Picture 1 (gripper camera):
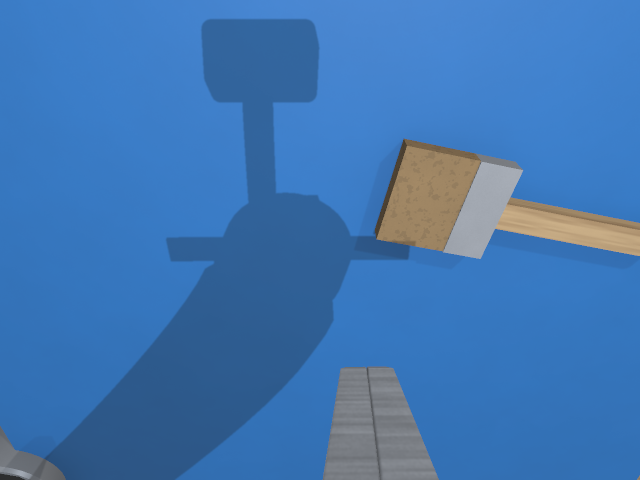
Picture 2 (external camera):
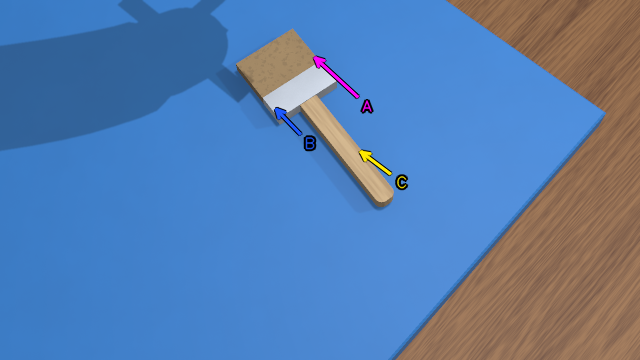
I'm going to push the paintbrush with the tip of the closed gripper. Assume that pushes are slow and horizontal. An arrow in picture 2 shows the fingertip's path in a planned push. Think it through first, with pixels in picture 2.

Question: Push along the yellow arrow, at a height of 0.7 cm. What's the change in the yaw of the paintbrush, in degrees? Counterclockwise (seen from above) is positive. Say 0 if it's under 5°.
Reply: Center of mass: (307, 101)
Path: (390, 173) to (361, 152)
Looking along the push, its line passes 0.8 cm left of the center of mass.
The fingertip meets that side 76° from head-on, so it slides along it, and the force ends up near the center of mass.
Answer: 0
